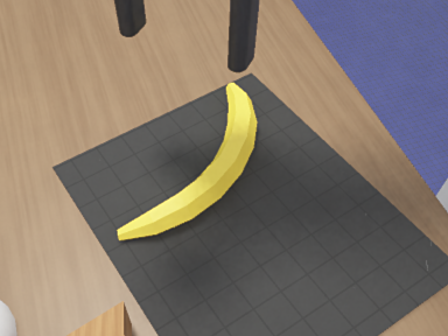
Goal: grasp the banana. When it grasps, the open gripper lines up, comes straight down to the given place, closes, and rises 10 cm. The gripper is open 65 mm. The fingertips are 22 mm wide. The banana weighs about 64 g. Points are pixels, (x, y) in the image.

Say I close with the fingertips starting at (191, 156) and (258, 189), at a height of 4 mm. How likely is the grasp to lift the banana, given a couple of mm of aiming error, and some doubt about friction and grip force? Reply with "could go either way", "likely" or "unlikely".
likely
